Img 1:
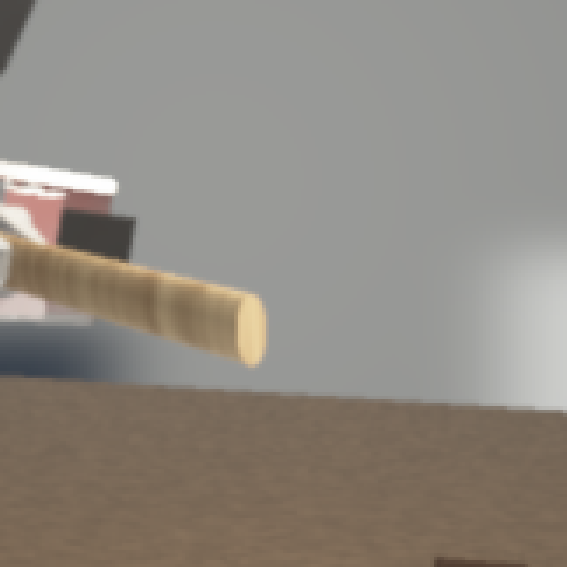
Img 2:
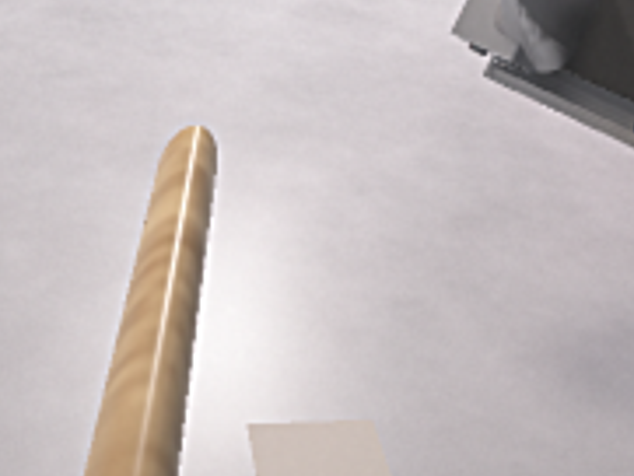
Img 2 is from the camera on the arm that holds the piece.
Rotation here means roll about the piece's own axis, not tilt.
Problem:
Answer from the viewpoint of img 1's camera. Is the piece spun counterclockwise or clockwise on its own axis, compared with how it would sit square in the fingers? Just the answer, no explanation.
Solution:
Counterclockwise
